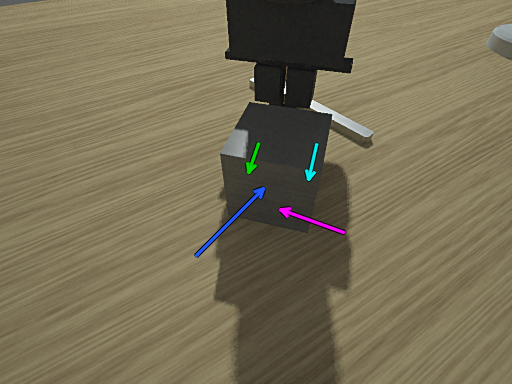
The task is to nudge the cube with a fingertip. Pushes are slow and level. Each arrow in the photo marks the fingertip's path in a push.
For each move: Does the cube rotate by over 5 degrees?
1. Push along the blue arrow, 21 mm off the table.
No
